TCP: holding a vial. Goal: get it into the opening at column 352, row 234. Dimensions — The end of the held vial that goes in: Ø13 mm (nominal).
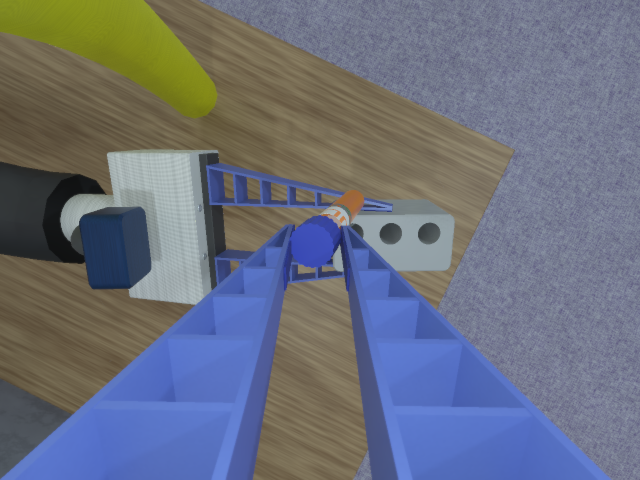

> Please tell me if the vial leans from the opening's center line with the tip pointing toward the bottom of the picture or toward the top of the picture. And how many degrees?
down, 1 degree
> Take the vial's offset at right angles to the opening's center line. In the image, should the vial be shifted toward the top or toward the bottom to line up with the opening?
Toward the bottom
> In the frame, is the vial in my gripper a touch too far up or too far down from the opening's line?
up
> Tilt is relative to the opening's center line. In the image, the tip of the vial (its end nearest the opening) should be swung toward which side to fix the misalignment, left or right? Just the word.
left
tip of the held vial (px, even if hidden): (353, 200)
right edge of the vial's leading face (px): (363, 201)
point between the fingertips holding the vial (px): (317, 233)
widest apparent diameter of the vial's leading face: 20 px
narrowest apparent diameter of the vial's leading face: 20 px
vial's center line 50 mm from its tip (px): (336, 218)
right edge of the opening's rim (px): (363, 234)
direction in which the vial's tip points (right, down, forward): [0.23, -0.26, 0.94]
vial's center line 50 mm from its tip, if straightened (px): (362, 220)
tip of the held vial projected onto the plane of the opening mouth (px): (353, 200)
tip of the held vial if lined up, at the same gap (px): (352, 234)
